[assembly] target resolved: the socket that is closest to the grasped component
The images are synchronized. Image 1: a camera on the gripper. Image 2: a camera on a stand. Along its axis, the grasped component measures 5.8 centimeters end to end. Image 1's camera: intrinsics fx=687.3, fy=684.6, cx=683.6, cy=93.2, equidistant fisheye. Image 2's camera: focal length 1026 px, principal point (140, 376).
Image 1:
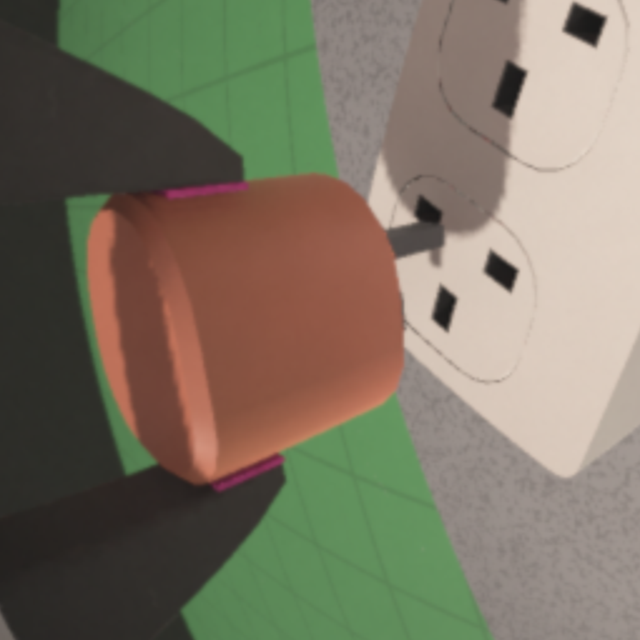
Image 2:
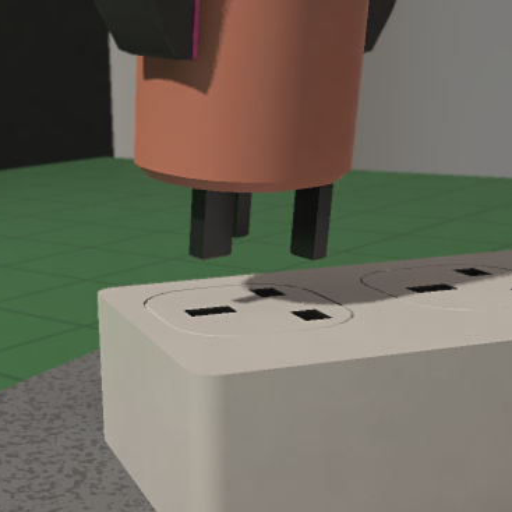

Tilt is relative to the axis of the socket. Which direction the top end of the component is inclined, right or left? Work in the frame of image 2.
It is inclined to the right.

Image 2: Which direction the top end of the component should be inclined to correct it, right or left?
It should be inclined to the left.

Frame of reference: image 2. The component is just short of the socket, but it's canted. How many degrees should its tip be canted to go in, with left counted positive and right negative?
-4.2°

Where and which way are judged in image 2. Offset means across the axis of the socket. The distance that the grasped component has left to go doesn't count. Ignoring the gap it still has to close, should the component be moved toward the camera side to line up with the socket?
Yes

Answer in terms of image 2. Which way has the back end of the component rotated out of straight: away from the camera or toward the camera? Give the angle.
Toward the camera, 3.6°

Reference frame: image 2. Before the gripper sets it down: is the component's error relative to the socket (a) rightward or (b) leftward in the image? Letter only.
b

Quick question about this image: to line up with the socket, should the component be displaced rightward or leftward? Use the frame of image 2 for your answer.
It should be displaced rightward.

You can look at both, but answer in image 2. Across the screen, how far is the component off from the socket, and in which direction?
1.7 mm to the left
